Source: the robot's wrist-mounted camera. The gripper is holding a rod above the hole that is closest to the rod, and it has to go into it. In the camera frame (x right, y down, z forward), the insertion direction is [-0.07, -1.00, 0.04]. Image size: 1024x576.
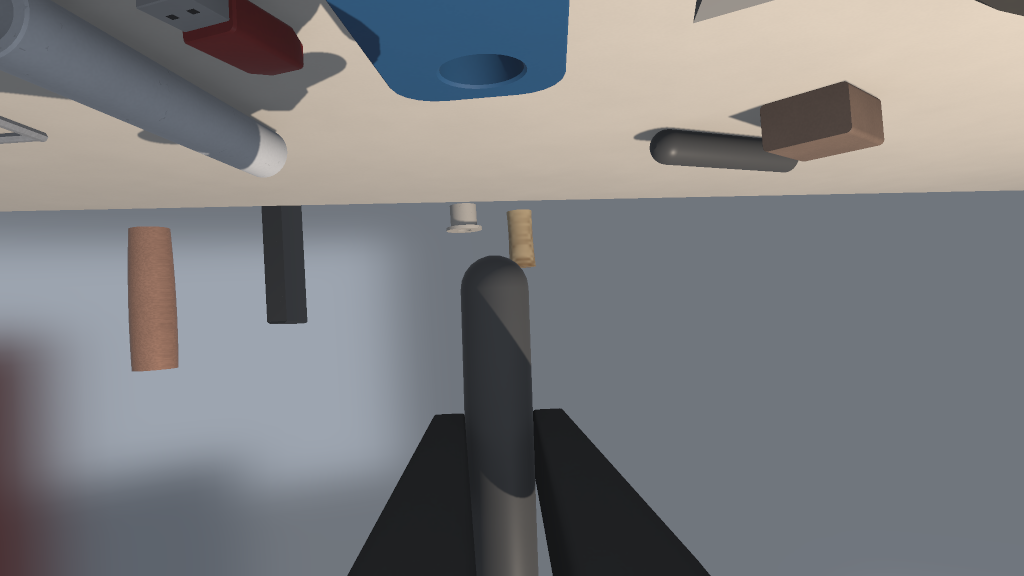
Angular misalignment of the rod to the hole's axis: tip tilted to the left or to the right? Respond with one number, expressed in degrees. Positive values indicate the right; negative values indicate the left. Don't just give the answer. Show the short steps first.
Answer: Tip at [493, 255]
50 mm back along its center line: [501, 495]
If it were straight, that would be at [509, 495]
The difference has a component of 7.6 px to the left
At about 4.82 px/mm, that's 7.6 / 4.82 = 1.6 mm
Its tail end leans asin(1.6 / 50) = 2° that way, so its tip points to the right
Answer: +2

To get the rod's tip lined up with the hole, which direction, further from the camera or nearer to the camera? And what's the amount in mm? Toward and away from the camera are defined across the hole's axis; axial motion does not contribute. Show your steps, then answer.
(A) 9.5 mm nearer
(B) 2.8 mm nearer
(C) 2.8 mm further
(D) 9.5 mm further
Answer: Tip at [493, 255], hole at [481, 72]
Gap along the axis ≈ 40.3 mm
Pushed straight in, it lands at [481, 67]
Its miss has a component of 4.9 px nearer to the camera
Scale that way ≈ 1.78 px/mm
Offset = 4.9 / 1.78 = 2.8 mm
Answer: C

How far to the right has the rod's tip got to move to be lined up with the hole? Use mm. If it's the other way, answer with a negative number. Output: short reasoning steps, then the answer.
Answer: Tip at [493, 255], hole at [481, 72]
Gap along the axis ≈ 40.3 mm
Pushed straight in, it lands at [481, 67]
Its miss has a component of 0.1 px to the left
Scale that way ≈ 4.65 px/mm
Offset = 0.1 / 4.65 = 0.0 mm
Answer: 0.0
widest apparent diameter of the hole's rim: 85 px
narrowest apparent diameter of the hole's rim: 32 px
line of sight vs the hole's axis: 69°
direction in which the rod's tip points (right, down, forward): [-0.03, -1.00, 0.04]
